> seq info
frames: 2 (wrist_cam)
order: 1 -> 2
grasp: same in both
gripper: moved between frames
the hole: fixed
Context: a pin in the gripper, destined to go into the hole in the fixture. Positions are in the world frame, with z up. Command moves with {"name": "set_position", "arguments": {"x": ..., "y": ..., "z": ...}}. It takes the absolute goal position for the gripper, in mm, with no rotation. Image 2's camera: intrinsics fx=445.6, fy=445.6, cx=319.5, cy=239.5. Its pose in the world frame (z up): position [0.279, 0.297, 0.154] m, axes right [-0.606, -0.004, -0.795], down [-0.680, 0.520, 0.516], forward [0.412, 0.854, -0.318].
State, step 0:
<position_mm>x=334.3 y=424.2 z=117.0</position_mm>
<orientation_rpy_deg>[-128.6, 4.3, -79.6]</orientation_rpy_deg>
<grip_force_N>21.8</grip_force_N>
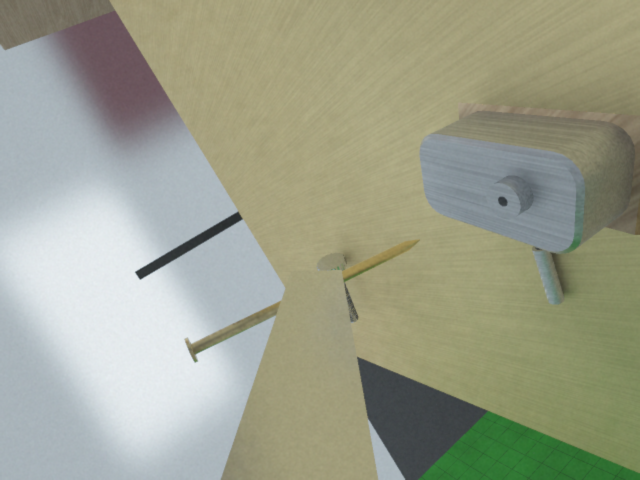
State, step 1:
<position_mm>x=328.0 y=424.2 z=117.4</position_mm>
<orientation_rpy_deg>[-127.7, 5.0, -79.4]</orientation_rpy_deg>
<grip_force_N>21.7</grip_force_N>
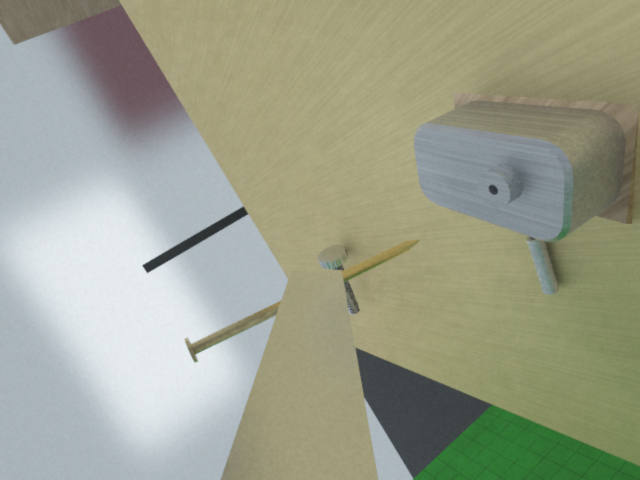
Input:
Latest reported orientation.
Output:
[-127.7, 5.0, -79.4]
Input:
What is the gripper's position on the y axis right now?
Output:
424.2 mm
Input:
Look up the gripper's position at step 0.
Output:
x=334.3 y=424.2 z=117.0
